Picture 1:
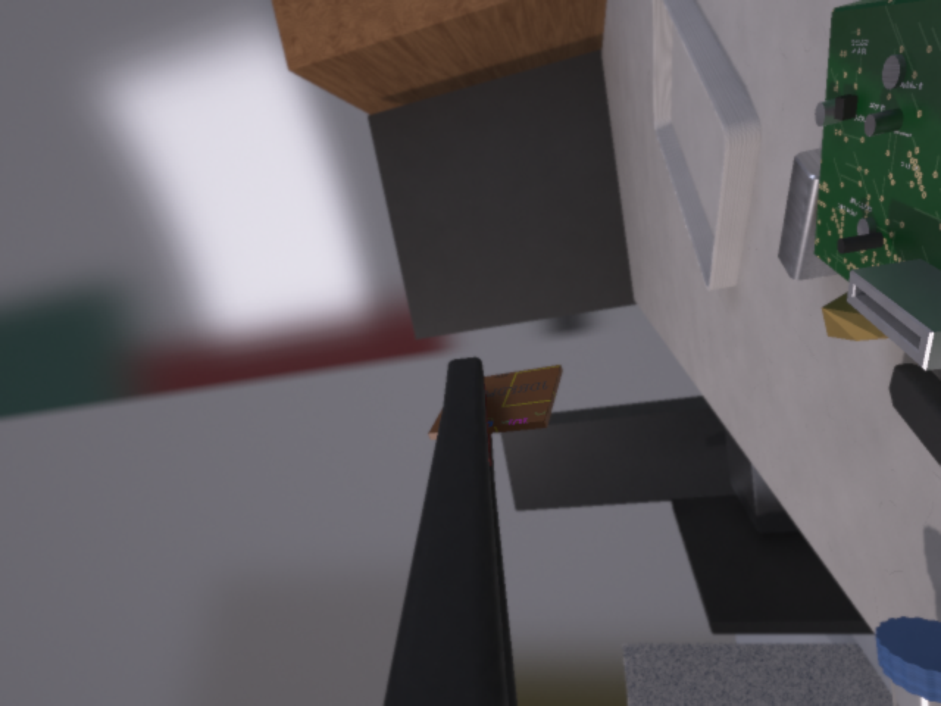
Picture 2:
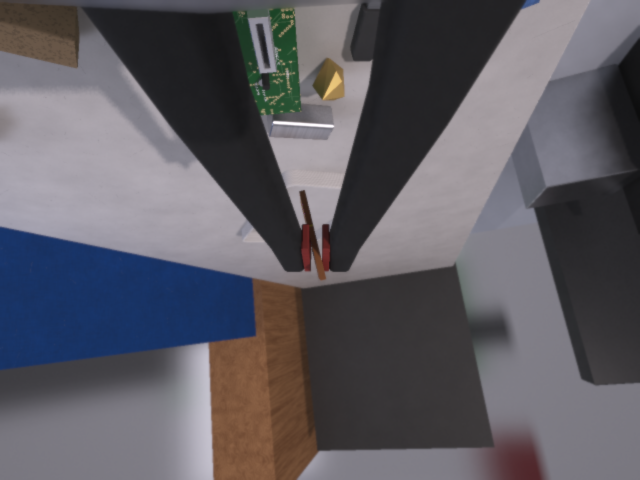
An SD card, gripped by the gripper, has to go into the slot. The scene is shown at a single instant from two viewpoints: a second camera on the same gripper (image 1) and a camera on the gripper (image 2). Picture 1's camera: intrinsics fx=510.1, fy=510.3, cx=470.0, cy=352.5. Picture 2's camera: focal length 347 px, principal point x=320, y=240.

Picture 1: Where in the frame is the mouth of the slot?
x=882, y=315
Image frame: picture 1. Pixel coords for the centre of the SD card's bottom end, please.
x=554, y=393
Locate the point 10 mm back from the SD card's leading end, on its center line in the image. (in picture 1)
x=517, y=398
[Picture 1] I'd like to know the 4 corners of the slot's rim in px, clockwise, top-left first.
x=854, y=285, x=919, y=338, x=917, y=350, x=852, y=296
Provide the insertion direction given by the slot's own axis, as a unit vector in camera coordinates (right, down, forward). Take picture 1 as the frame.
[0.96, -0.14, -0.25]
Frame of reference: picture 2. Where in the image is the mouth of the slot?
x=263, y=48
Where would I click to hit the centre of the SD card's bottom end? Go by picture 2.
x=302, y=197
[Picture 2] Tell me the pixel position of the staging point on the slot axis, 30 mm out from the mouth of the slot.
x=269, y=109
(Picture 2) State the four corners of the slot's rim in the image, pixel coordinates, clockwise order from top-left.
x=255, y=24, x=262, y=24, x=270, y=68, x=264, y=69
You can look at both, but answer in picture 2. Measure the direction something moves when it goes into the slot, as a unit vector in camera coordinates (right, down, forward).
[-0.11, -0.96, 0.24]
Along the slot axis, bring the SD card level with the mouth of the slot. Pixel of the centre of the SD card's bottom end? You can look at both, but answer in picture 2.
x=286, y=46
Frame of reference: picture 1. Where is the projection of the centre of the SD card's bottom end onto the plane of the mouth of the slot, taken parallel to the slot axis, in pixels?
x=876, y=354
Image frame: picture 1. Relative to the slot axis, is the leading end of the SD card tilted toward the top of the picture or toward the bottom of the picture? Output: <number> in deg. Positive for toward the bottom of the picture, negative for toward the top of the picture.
-1
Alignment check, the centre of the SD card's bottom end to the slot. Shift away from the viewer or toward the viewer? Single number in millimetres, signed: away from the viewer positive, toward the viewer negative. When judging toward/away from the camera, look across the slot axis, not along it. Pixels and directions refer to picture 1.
-5
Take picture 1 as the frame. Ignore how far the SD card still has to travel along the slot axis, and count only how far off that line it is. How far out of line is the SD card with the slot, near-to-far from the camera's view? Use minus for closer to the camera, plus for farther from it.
+5 mm
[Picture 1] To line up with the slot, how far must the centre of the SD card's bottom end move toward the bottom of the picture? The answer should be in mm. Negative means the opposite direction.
-8
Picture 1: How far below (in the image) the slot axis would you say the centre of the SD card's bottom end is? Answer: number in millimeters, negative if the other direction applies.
8
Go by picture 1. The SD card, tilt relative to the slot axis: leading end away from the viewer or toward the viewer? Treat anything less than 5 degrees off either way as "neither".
toward
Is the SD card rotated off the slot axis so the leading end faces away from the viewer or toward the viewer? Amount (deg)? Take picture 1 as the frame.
12 degrees toward
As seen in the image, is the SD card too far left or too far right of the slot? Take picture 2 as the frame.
Too far right
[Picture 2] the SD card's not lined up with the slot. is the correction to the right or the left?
to the left
